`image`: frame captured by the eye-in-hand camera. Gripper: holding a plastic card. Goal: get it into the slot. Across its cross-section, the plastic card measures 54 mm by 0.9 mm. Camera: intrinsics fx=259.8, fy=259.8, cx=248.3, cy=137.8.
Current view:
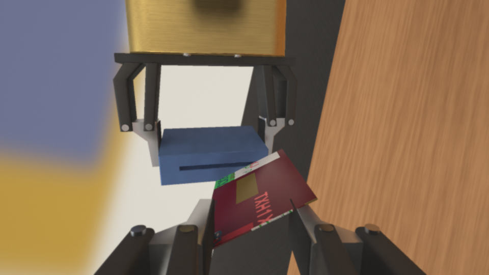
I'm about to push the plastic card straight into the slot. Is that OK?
Not yet. Tilt the plastic card's rear end 7° right and 14° away from the camera, pivoting on its tip. Roll it 27° clockwise, as seen from its rear end. Shift the plastic card 20 mm left and 6 mm toward the camera. Then slide it straight in.

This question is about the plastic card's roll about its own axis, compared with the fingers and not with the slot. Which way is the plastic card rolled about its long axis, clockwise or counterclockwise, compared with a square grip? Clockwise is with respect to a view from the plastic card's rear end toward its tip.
counterclockwise

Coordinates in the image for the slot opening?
[220, 166]

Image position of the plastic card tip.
[248, 165]

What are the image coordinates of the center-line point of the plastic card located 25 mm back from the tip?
[250, 177]

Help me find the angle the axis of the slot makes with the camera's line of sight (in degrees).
29

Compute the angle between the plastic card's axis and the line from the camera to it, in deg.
17

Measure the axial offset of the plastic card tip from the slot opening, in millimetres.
3

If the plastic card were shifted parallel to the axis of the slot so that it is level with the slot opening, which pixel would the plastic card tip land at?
[247, 163]
